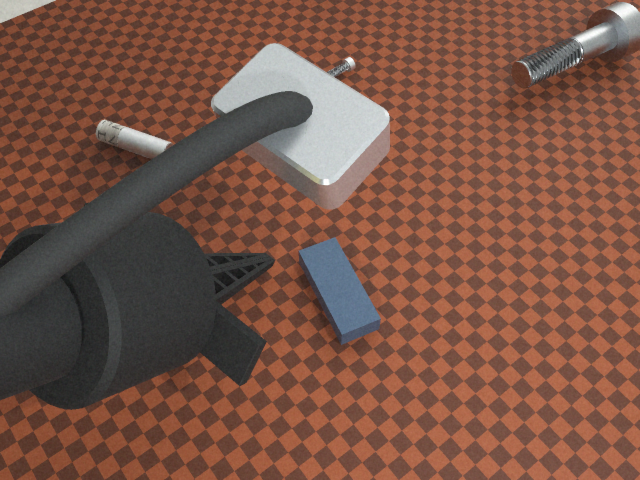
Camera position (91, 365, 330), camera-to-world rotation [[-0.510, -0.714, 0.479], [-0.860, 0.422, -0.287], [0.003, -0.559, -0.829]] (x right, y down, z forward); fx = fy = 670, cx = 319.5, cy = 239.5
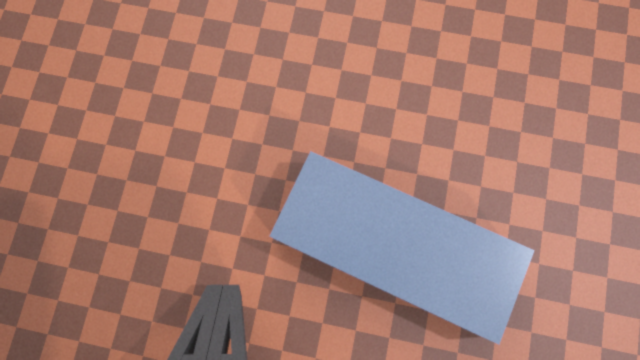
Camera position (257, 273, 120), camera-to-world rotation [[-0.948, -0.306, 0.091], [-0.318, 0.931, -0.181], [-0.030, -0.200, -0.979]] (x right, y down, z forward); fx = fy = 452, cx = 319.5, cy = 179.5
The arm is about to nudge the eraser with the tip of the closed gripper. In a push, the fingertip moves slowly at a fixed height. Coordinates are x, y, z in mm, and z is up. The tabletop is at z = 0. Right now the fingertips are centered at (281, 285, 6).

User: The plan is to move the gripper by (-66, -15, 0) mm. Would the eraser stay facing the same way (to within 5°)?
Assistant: No
